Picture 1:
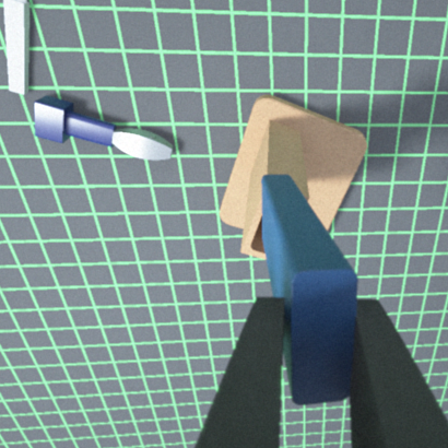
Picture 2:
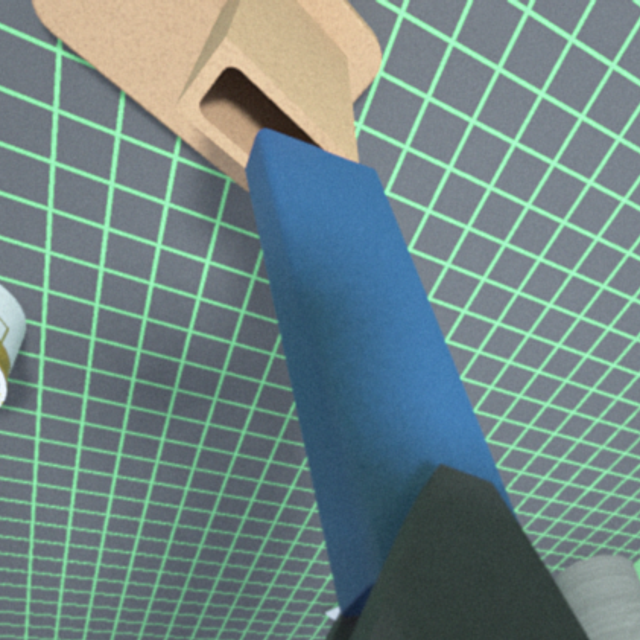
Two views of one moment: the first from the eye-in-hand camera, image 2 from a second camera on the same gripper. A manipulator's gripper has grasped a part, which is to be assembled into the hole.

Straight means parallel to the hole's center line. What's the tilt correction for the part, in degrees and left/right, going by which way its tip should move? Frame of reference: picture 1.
5° right
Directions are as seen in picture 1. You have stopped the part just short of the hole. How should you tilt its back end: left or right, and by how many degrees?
Left, 5°
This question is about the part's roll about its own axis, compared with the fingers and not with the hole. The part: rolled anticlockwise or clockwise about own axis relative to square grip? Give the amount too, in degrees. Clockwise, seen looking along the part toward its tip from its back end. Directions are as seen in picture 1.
anticlockwise, 1°
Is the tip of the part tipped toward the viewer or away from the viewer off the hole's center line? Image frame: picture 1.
away
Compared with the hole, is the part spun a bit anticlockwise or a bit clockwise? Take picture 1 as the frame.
anticlockwise
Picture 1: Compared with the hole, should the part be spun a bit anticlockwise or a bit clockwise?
clockwise
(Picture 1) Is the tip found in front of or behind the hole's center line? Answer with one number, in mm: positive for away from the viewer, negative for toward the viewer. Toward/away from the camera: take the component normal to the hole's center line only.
-9
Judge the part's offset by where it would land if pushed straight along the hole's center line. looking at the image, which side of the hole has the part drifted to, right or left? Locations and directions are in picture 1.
right
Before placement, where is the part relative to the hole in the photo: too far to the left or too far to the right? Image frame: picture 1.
It's too far to the right.
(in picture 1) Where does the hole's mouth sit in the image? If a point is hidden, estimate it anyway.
[274, 225]
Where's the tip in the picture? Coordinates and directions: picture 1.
[276, 209]
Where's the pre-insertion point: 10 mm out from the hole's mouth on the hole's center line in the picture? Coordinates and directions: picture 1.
[274, 239]
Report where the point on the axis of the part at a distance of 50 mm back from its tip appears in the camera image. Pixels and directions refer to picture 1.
[294, 258]
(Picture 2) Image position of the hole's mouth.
[271, 138]
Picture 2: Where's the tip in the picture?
[313, 173]
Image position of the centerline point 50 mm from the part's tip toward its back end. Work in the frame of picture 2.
[371, 357]
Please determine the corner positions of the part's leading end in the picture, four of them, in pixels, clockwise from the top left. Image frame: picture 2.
[258, 125], [381, 171], [359, 213], [242, 176]
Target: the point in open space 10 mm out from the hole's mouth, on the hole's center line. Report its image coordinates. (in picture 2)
[268, 159]
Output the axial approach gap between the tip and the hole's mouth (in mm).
4 mm
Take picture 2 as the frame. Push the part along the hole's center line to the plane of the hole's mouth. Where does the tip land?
[314, 164]
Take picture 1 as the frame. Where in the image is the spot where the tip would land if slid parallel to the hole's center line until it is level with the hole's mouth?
[276, 204]
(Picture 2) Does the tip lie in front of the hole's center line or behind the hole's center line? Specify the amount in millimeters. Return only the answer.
behind, 3 mm
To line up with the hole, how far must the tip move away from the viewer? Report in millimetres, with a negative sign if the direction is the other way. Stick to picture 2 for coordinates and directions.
-3
